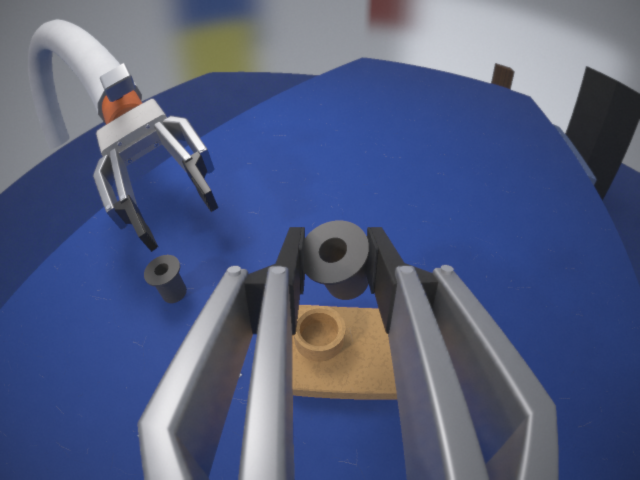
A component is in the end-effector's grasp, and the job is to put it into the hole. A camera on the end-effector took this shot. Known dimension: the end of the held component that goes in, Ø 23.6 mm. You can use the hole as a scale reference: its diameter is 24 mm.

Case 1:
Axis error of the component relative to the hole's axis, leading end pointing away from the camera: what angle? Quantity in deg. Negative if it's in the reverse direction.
+13

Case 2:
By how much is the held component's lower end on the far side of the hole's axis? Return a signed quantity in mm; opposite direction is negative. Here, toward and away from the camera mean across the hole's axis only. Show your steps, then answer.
Leading end at [347, 279], hole at [319, 327]
Gap along the axis ≈ 39.9 mm
Pushed straight in, it lands at [343, 318]
Its miss has a component of 10.1 px further from the camera
Scale that way ≈ 1.38 px/mm
Offset = 10.1 / 1.38 = 7.3 mm
Final answer: +7.3

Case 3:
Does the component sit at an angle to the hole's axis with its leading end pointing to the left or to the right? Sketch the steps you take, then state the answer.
Leading end at [347, 279]
30 mm back along its center line: [332, 249]
If it were straight, that would be at [352, 237]
The difference has a component of 18.8 px to the left
At about 2.25 px/mm, that's 18.8 / 2.25 = 8.4 mm
Its rear end leans asin(8.4 / 30) = 16° that way, so its leading end points to the right
Final answer: Right

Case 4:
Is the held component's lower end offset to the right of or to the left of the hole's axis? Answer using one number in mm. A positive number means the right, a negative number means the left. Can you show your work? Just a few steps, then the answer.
Leading end at [347, 279], hole at [319, 327]
Gap along the axis ≈ 39.9 mm
Pushed straight in, it lands at [343, 318]
Its miss has a component of 23.4 px to the right
Scale that way ≈ 1.62 px/mm
Offset = 23.4 / 1.62 = 14.4 mm
Final answer: +14.4
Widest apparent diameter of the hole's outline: 39 px
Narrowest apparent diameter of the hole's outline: 33 px
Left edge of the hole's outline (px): [299, 326]
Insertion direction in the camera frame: [0.00, 0.72, 0.69]
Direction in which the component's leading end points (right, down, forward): [0.29, 0.53, 0.79]
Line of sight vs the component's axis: 28°
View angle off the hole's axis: 29°
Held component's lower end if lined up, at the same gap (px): [318, 288]
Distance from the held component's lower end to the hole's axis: 16.2 mm
